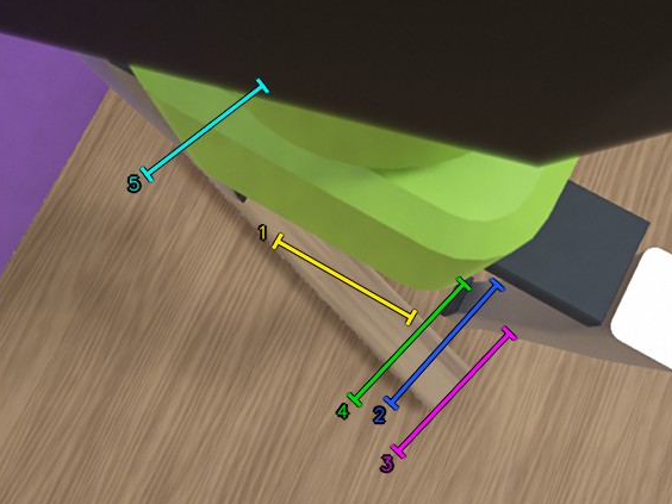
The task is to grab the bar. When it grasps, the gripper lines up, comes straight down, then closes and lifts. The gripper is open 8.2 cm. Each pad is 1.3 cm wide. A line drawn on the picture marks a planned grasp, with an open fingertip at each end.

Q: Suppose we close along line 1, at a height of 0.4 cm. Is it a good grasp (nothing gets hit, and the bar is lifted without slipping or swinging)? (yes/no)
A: no
